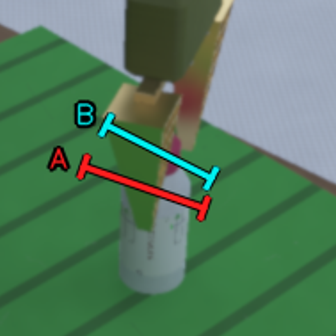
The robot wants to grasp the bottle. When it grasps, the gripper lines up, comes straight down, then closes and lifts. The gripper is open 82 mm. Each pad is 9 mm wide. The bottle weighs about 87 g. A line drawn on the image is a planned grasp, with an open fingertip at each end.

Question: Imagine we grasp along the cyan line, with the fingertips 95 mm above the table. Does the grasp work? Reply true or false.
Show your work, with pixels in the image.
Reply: Open fingertips: (106, 125) and (211, 178)
Way in: clear.
The fingers overlap it by 8 mm from their tips.
Width at the pads: 27 mm
Once gripped, the pads press on it head-on.
Weight: about 87 g
Center of mass: (154, 217), 2 mm horizontally from the middle of where it's gripped
The pads can hold that.
Answer: true
